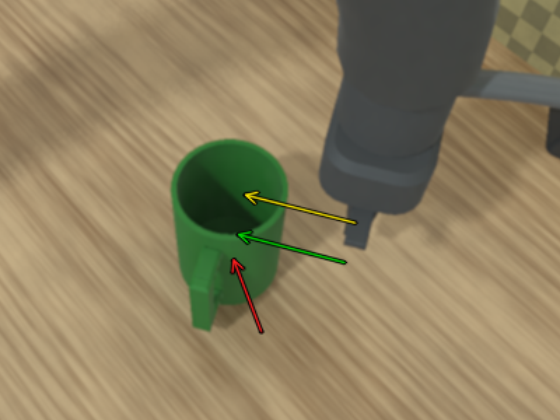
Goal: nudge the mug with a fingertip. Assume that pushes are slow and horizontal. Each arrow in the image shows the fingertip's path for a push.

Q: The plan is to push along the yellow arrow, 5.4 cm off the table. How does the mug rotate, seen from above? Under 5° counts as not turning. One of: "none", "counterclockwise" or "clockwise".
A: counterclockwise
